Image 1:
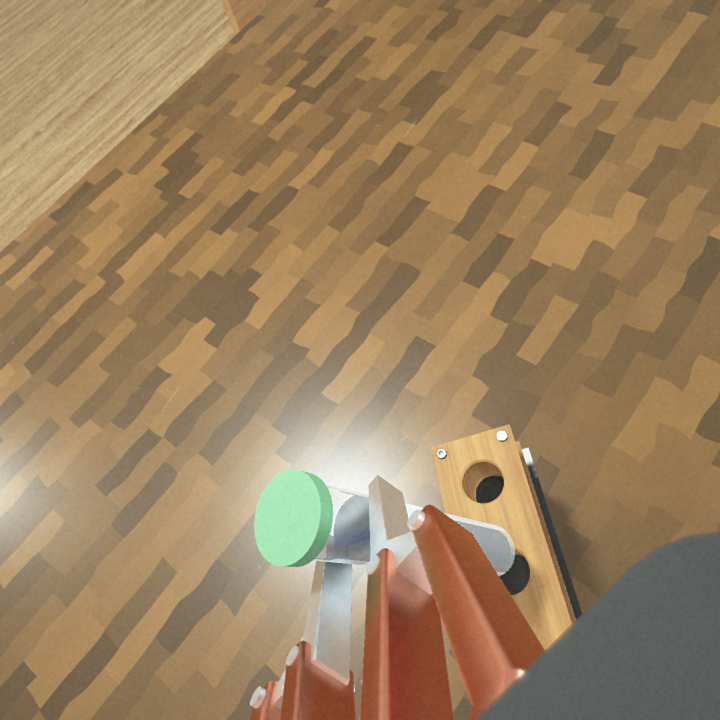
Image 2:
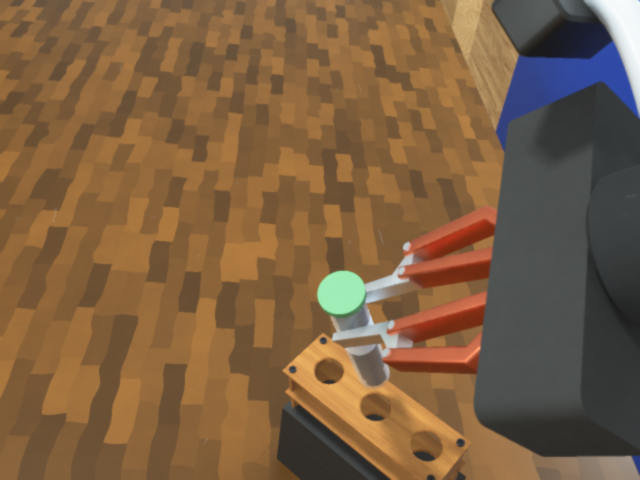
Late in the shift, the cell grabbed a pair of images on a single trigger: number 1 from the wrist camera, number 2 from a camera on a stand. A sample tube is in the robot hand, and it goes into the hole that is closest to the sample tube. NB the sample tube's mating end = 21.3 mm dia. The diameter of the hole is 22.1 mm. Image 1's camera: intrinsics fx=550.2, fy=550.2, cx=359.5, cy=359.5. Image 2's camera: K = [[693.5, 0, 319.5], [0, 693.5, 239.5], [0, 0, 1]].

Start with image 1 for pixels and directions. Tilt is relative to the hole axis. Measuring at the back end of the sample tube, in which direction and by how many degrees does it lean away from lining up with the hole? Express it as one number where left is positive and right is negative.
+15°

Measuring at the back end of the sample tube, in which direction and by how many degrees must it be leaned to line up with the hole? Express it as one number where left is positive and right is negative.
-15°

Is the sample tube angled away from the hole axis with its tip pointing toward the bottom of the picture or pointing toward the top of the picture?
Up

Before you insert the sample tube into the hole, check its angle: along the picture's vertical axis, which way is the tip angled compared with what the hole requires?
Up

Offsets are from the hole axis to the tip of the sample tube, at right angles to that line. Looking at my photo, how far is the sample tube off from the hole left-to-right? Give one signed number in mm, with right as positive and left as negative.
+1.3 mm

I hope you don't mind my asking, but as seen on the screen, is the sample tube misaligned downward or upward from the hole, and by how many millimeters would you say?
Upward, 4.8 mm

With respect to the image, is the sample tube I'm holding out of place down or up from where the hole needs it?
up
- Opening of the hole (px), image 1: [506, 570]
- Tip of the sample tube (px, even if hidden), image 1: [492, 550]
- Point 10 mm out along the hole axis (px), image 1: [502, 568]
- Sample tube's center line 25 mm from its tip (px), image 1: [464, 545]
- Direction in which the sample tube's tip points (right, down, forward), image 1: [0.62, 0.32, 0.71]
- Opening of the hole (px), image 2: [375, 406]
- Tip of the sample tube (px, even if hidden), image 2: [374, 374]
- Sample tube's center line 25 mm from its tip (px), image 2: [368, 360]
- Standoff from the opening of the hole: 35.7 mm
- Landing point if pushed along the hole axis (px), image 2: [372, 400]
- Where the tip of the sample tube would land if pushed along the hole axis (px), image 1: [507, 559]
